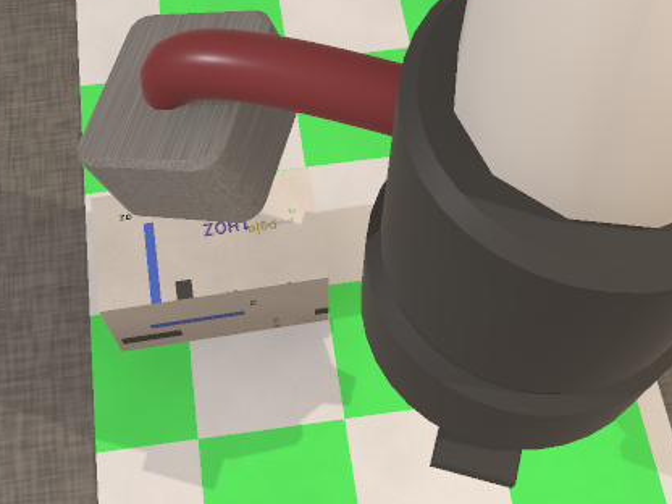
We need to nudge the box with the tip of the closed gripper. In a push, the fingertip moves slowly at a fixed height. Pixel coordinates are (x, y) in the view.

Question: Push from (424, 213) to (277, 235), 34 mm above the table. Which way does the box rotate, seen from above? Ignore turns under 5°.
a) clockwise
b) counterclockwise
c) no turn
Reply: c
